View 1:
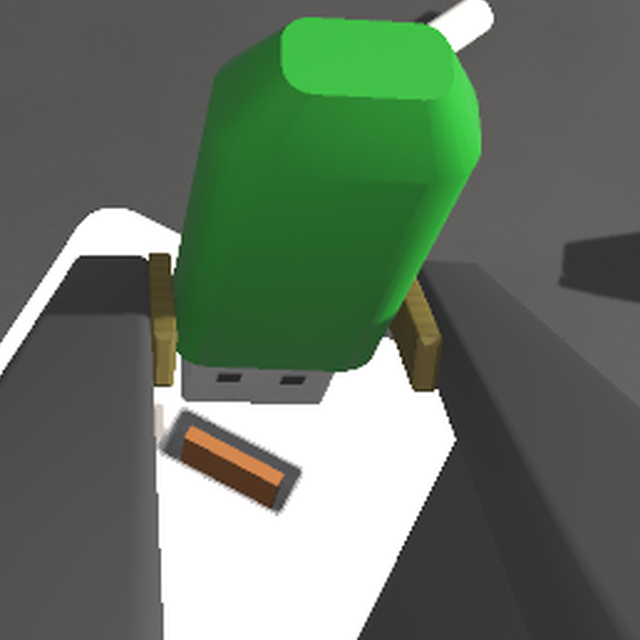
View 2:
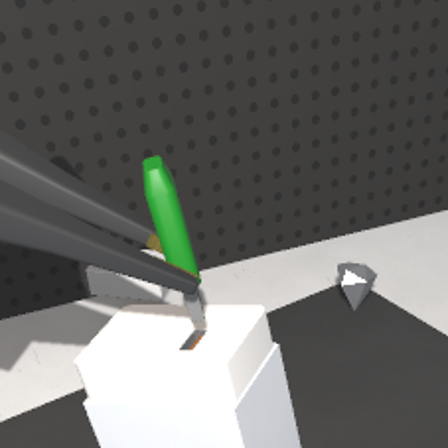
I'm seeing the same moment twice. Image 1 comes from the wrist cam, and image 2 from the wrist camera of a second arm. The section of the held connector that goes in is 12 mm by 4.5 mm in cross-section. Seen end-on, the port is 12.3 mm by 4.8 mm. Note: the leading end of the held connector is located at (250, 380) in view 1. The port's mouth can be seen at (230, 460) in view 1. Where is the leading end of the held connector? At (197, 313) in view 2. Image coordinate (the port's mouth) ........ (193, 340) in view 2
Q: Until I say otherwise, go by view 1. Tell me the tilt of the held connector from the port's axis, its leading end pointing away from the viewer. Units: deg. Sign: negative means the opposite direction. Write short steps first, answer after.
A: If it were straight, the held connector would be seen about 25° from end-on
It's seen about 24° from end-on
Its rear end leans 25 - 24 = 1° toward the viewer, so its leading end points away from the viewer
Answer: 1
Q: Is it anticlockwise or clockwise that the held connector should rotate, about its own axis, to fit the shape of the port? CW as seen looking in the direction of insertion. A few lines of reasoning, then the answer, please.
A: Across its leading end, its midline runs from (181, 378) to (319, 383)
Matched to the port, that would run from (189, 348) to (312, 413)
So it's rolled about 28° anticlockwise
Answer: Clockwise
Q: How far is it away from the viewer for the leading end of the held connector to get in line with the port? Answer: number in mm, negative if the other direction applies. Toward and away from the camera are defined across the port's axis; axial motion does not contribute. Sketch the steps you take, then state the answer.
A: View 1: leading end at (250, 380), port at (230, 460)
View 2: leading end at (197, 313), port at (193, 340)
Let g be the gap along the axis, d the offset away from view 1's camera, and s the offset to the right in view 1
s ≈ 0.0 mm
In view 1 it looks 7.1 mm out along the axis: 0.37 g + 0.93 d = 7.1
In view 2 it looks 7.9 mm out along the axis: 0.9 g - 0.13 d - 0.42 s = 7.9
Solving: g = 9.3 mm, d = 3.9 mm
Answer: -3.9
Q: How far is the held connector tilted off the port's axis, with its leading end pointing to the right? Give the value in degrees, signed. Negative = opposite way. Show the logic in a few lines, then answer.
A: Leading end at (250, 380)
30 mm back along its center line: (312, 208)
If it were straight, that would be at (296, 201)
The difference has a component of 17.5 px to the right
At about 14.73 px/mm, that's 17.5 / 14.73 = 1.2 mm
Its rear end leans asin(1.2 / 30) = 2° that way, so its leading end points to the left
Answer: -2
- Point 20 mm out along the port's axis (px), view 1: (254, 368)
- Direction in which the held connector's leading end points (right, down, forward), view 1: [-0.07, 0.41, 0.91]
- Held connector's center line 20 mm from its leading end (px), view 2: (179, 254)
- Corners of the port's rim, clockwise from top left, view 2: (194, 331), (206, 331), (192, 350), (179, 349)
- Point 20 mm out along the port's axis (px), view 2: (176, 283)
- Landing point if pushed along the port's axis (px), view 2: (204, 339)
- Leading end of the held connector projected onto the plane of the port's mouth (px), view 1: (239, 422)
